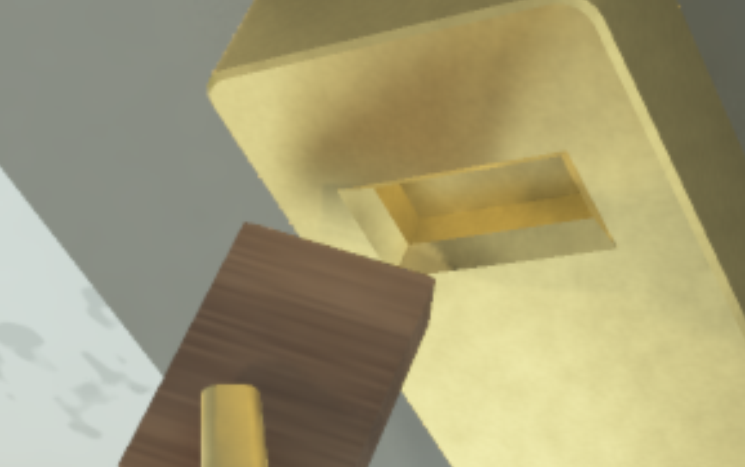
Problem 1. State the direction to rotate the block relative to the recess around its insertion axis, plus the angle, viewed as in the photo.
counterclockwise, 32°
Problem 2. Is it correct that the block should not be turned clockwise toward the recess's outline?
Yes
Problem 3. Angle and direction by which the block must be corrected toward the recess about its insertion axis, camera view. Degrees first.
32° counterclockwise
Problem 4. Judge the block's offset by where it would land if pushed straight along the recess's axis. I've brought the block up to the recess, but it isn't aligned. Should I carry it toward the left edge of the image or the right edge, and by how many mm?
The right edge, 8.9 mm
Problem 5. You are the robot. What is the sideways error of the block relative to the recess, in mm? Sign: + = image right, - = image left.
-8.9 mm
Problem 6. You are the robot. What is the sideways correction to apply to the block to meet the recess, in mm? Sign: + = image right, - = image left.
+8.9 mm
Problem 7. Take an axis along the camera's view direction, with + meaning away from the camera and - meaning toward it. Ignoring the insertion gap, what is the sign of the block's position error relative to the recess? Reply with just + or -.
+
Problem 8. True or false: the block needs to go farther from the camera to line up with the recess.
False
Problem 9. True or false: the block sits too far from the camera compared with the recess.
True
